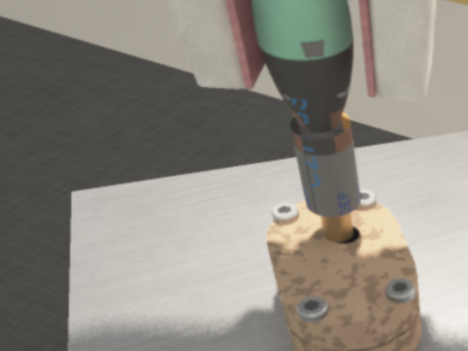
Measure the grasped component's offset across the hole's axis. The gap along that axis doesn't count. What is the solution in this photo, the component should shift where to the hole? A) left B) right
B
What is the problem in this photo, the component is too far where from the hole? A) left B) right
A
